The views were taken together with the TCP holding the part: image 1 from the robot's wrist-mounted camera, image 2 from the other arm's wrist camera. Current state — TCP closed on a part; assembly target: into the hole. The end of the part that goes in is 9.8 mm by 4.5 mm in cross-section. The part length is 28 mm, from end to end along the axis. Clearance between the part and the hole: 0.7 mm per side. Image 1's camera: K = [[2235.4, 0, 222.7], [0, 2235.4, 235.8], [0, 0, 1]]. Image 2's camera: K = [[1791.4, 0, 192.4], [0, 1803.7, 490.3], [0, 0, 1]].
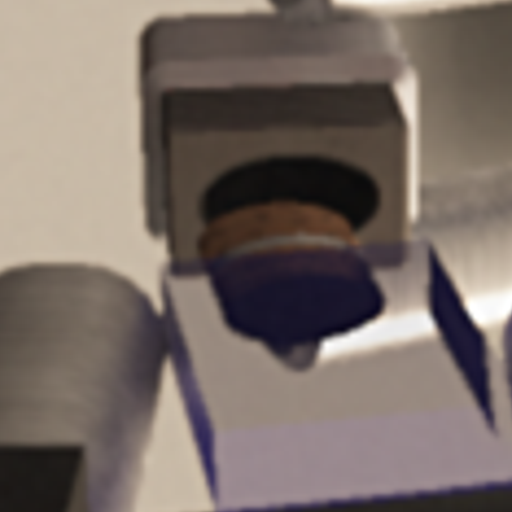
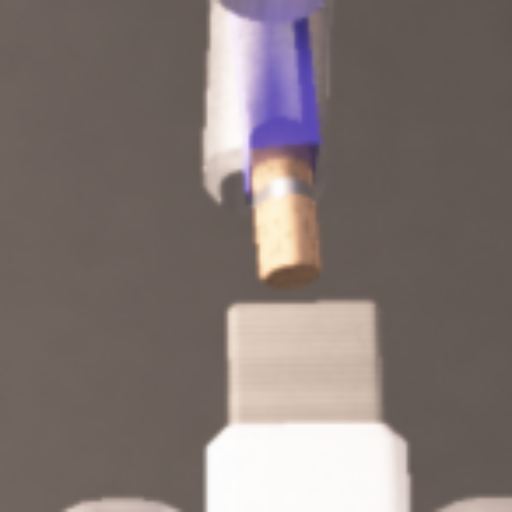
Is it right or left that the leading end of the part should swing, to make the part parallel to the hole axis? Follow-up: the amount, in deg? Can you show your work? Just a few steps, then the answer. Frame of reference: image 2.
Leading end at (291, 276)
10 mm back along its center line: (278, 145)
If it were straight, that would be at (288, 150)
The difference has a component of 9.3 px left
At about 13.21 px/mm, that's 9.3 / 13.21 = 0.7 mm
Its tail end leans asin(0.7 / 10) = 4° that way, so its leading end points right
Answer: left, 4 degrees
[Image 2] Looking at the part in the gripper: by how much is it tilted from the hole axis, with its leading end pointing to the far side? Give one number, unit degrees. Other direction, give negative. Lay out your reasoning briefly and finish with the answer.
Leading end at (291, 276)
10 mm back along its center line: (278, 145)
If it were straight, that would be at (288, 150)
The difference has a component of 6.2 px to the near side
At about 5.14 px/mm, that's 6.2 / 5.14 = 1.2 mm
Its tail end leans asin(1.2 / 10) = 7° that way, so its leading end points to the far side
Answer: 7
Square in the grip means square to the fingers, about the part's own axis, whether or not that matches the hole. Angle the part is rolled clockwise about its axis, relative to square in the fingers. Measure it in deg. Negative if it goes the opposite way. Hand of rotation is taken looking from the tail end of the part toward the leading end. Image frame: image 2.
1
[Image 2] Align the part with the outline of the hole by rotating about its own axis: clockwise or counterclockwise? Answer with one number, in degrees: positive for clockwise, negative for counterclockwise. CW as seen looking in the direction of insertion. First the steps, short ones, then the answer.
Across its leading end, its midline runs from (263, 279) to (319, 274)
Matched to the hole, that would run from (263, 279) to (319, 274)
So it's rolled about 0°
Answer: 0
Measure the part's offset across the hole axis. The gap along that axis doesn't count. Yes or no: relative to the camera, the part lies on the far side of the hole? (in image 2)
Yes
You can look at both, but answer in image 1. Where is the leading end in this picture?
(271, 235)
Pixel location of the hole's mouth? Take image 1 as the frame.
(289, 201)
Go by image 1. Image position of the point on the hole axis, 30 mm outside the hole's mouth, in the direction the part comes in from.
(329, 392)
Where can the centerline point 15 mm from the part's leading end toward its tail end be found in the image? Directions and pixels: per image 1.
(320, 343)
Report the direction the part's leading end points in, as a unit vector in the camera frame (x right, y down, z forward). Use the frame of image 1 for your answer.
[-0.16, -0.41, 0.90]
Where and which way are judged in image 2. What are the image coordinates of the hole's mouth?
(300, 334)
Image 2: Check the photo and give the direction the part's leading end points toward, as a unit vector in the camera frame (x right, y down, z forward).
[0.09, 0.99, -0.09]
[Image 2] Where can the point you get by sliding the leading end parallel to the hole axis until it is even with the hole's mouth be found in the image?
(293, 340)
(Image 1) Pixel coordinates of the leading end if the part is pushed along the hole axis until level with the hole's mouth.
(267, 209)
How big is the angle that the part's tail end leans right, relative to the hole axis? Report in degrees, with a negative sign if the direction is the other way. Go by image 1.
6
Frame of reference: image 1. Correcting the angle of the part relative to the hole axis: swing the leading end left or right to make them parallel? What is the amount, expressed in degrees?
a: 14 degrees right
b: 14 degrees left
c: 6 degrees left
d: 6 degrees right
d
